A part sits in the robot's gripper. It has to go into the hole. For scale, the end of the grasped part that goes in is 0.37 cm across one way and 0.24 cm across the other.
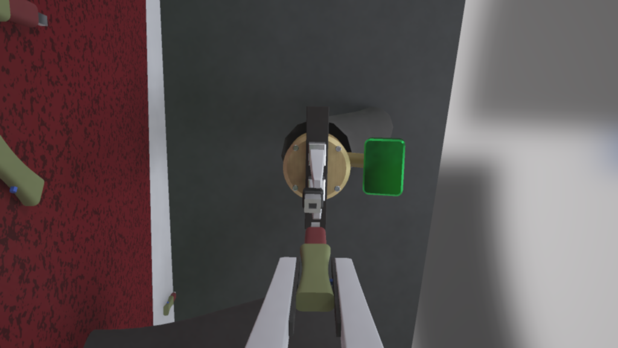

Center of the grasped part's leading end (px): [315, 224]
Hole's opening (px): [312, 205]
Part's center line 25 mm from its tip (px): [315, 245]
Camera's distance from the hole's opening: 20.6 cm
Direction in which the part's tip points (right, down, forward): [0.02, -0.20, 0.98]
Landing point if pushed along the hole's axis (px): [315, 208]

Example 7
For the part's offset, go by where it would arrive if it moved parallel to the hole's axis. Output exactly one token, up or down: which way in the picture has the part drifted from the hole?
down

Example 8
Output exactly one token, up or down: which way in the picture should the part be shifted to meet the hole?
up

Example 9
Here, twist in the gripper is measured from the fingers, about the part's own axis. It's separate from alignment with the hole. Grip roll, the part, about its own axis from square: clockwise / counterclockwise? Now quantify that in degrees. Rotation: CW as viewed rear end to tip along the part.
Can't tell exactly from this view: probably between 17.0 degrees clockwise and 17.0 degrees counterclockwise. A closer look or another angle would help.

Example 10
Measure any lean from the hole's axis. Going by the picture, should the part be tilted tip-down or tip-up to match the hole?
tip-down

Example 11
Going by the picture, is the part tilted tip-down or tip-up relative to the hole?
tip-up

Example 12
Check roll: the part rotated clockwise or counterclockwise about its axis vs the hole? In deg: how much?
Can't tell exactly from this view: probably between 24.0 degrees clockwise and 10.0 degrees counterclockwise. I'd look again from closer, or from another side.

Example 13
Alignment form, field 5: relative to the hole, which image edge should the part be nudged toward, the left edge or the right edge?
Left edge

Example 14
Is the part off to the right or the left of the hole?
It's off to the right.
